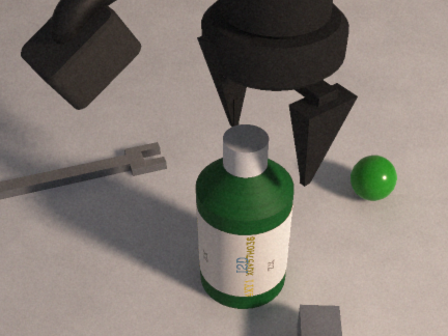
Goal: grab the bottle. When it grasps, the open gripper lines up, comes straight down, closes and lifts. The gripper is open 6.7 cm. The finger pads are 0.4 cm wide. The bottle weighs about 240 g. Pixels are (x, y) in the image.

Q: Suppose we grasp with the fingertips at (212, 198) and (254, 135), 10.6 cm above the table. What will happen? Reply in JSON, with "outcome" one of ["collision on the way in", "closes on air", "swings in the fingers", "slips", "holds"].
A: {"outcome": "holds"}
